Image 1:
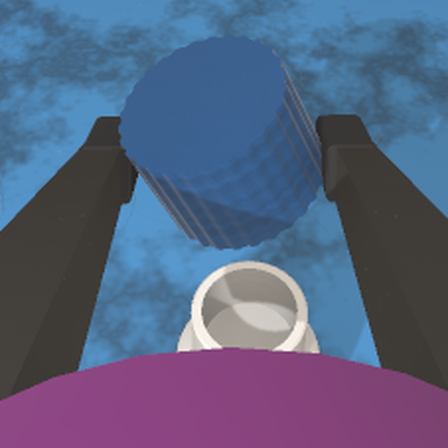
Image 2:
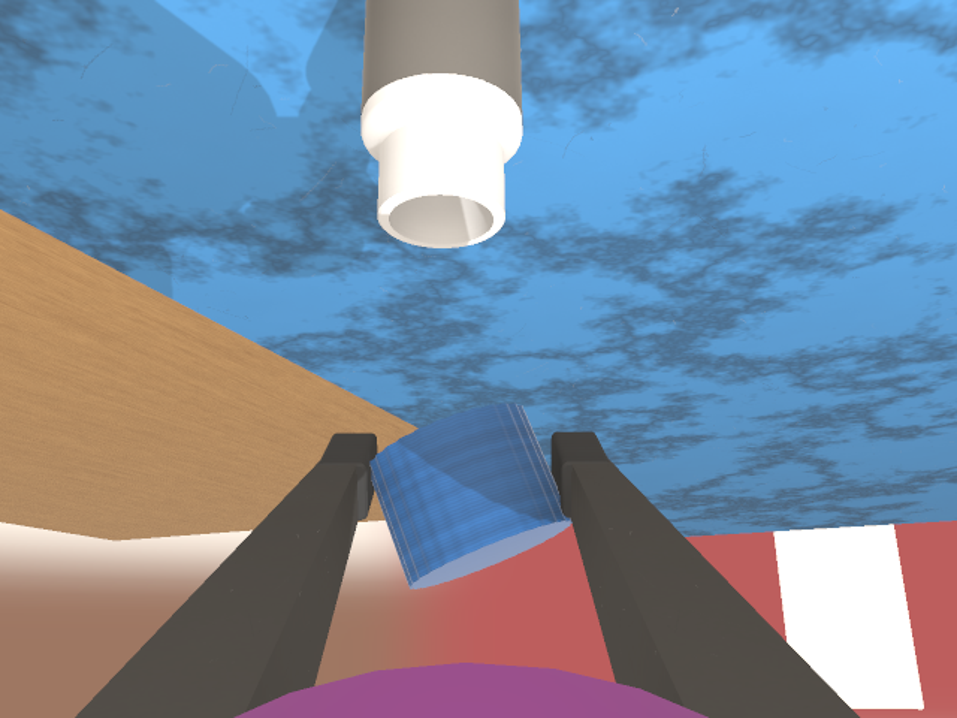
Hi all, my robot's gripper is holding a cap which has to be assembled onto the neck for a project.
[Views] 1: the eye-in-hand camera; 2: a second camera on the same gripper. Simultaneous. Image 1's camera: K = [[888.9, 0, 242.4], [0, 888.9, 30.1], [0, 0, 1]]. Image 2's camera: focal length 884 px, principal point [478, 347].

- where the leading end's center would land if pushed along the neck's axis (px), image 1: [243, 309]
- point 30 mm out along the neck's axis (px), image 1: [251, 233]
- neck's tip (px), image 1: [249, 309]
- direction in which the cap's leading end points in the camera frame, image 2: [-0.36, -0.87, 0.33]
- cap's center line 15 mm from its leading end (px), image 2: [474, 511]
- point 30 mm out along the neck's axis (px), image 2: [440, 352]

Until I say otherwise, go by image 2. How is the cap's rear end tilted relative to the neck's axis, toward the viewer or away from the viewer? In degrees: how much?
1 degree toward
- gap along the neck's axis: 48.5 mm
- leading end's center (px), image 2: [446, 440]
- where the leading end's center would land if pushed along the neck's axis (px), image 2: [447, 221]

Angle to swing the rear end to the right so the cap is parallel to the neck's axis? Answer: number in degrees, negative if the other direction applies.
-21
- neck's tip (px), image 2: [441, 221]
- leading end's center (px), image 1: [246, 177]
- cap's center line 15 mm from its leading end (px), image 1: [218, 130]

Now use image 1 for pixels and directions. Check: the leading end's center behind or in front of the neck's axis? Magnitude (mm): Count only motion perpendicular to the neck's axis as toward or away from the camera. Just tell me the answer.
0.1 mm behind
